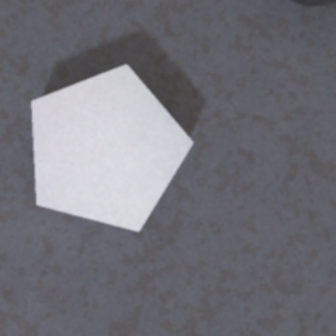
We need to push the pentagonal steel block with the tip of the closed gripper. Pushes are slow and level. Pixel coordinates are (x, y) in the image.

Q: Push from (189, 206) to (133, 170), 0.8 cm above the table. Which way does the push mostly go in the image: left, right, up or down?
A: left

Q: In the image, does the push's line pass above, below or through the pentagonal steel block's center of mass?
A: Through it

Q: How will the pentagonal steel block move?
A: It slides along with almost no turn.
